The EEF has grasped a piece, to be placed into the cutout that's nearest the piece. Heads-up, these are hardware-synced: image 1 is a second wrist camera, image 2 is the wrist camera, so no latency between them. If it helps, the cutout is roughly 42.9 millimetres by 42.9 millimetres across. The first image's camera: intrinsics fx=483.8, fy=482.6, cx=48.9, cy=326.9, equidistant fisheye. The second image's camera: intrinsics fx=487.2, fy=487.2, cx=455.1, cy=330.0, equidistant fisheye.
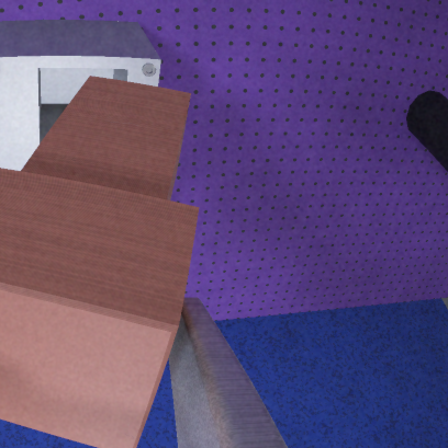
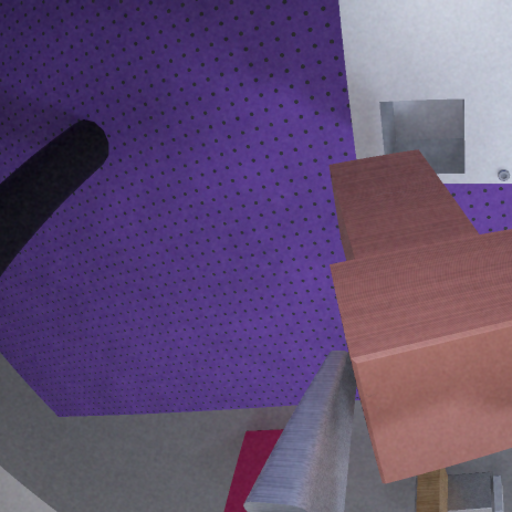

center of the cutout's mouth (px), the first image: (82,107)
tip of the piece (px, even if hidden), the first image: (135,126)
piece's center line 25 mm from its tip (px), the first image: (124,154)
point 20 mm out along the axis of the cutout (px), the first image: (84,124)
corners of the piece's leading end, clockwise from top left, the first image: (93,77), (187,94), (173,173), (89,155)
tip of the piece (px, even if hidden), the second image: (377,195)
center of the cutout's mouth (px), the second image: (423,138)
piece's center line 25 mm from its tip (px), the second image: (388,220)
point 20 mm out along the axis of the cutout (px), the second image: (421,153)
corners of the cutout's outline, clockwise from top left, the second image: (379,102), (464,98), (464,173), (386,175)
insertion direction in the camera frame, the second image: [0.00, -0.70, 0.72]
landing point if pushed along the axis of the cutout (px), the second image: (387,158)
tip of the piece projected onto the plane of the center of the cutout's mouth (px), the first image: (123,88)

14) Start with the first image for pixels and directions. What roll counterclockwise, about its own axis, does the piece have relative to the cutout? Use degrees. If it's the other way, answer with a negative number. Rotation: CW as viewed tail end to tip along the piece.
-1

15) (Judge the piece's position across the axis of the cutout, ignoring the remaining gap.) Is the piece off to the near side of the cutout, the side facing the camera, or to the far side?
near

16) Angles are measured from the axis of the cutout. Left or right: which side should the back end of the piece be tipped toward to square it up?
Right

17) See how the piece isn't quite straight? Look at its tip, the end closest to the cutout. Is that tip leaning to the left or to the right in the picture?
Right

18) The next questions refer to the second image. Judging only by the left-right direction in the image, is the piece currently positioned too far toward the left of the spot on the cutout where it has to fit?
Yes

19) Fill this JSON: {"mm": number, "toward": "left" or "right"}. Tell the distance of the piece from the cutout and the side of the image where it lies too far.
{"mm": 16, "toward": "left"}
